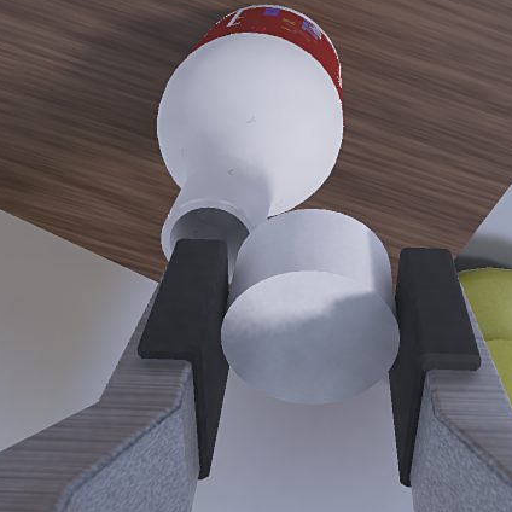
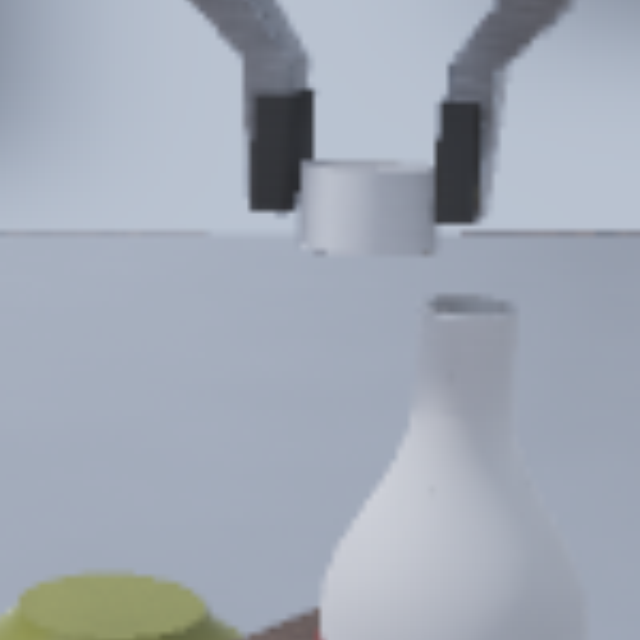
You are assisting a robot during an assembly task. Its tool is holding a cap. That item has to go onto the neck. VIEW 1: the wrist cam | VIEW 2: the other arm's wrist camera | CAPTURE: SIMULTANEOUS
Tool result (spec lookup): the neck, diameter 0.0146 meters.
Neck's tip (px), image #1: (210, 243)
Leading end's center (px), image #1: (313, 272)
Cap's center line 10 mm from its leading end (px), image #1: (310, 327)
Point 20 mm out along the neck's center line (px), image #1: (178, 338)
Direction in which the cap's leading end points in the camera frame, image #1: [0.01, -0.44, 0.90]
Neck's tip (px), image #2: (468, 305)
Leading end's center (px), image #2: (367, 248)
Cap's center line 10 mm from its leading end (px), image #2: (370, 180)
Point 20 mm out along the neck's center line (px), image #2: (475, 169)
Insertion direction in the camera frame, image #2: [-0.02, 0.98, 0.18]
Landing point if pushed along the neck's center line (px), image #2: (365, 299)
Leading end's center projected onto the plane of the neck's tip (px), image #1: (314, 242)

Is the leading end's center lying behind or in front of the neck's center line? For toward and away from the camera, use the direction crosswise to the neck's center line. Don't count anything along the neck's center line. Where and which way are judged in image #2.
Behind

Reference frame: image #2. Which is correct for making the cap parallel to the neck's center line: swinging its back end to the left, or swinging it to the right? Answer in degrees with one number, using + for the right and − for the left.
-0.2

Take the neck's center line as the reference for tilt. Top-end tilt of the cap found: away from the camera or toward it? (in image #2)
The top end is tilted 5.1° away from the camera.

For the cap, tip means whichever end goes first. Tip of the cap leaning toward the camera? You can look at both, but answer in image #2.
Yes

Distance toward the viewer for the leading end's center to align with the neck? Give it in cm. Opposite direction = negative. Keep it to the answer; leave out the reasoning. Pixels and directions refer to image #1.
-0.35

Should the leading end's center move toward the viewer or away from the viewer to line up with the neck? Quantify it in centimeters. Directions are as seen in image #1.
Away, 0.35 cm
